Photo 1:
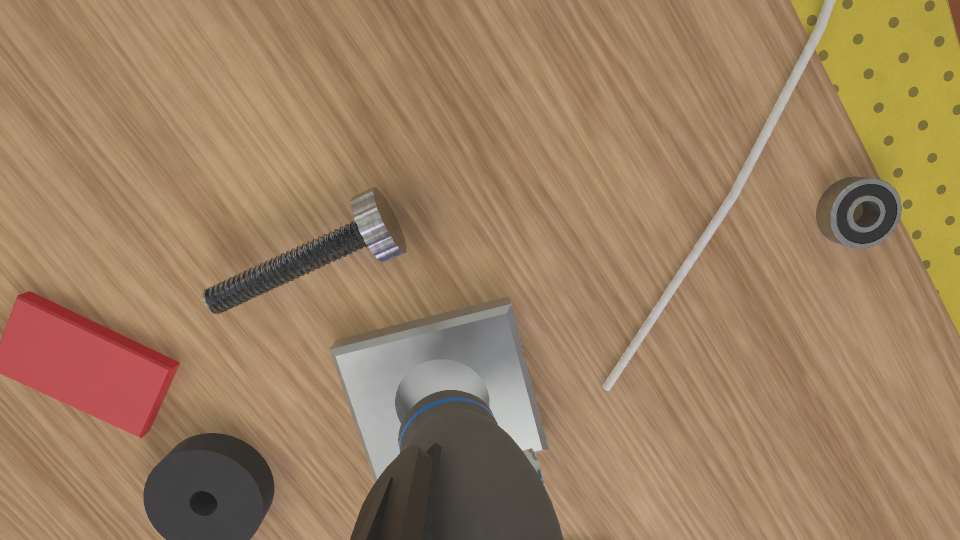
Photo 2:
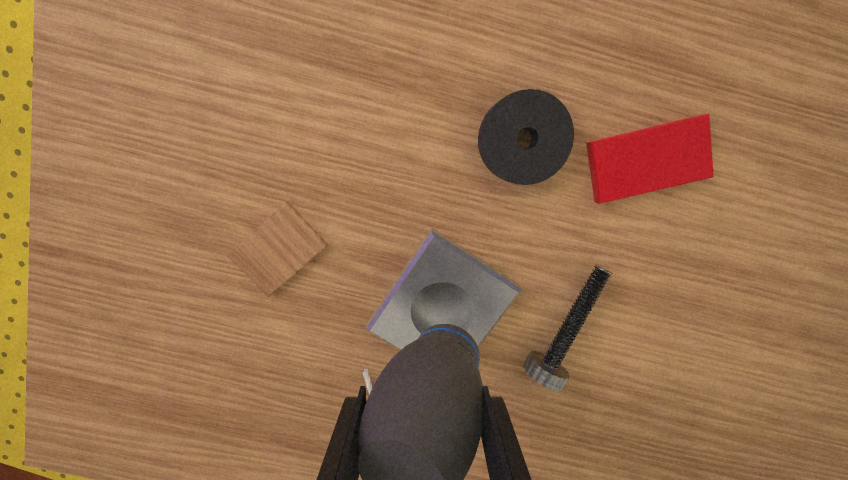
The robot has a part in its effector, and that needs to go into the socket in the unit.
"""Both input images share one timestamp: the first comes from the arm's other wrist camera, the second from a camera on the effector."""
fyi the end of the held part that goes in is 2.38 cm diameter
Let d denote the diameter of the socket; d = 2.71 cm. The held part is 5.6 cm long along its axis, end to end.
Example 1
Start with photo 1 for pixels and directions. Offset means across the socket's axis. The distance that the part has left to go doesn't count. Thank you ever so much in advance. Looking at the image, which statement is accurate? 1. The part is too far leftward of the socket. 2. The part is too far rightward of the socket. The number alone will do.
2
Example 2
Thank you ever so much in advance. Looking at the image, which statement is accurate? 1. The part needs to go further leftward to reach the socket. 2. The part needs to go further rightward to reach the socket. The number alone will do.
1
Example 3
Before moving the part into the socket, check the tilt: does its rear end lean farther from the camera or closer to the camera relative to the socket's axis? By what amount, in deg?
6° farther
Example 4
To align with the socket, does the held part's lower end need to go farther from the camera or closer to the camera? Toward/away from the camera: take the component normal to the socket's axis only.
farther
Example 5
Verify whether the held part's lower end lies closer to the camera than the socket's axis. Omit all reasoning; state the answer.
yes
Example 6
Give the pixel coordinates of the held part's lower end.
[445, 427]
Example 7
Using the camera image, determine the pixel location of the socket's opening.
[442, 403]
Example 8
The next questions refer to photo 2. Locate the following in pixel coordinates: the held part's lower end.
[448, 349]
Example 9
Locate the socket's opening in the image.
[442, 312]
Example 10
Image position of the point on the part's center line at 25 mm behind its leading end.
[432, 393]
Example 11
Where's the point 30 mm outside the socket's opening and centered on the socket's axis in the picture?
[446, 347]
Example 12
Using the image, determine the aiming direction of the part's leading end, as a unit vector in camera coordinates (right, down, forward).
[0.26, -0.27, 0.93]
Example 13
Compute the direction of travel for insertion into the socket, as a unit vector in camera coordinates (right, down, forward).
[0.00, -0.23, 0.97]
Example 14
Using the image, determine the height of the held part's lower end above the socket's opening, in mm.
22.3
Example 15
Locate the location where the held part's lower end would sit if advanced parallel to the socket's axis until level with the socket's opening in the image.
[445, 323]
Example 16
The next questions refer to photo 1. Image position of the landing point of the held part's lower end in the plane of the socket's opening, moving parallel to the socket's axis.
[450, 388]
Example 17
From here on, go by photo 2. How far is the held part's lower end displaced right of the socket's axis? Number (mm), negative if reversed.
+0.8
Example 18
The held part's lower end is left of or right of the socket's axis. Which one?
right
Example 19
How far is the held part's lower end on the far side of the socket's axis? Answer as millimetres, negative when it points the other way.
+5.2
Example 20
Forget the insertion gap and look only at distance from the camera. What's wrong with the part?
Too far from the camera.
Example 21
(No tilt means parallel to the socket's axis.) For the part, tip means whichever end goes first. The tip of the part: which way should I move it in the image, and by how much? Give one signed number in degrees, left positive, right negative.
15°
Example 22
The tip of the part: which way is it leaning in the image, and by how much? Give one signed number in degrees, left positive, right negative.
-15°
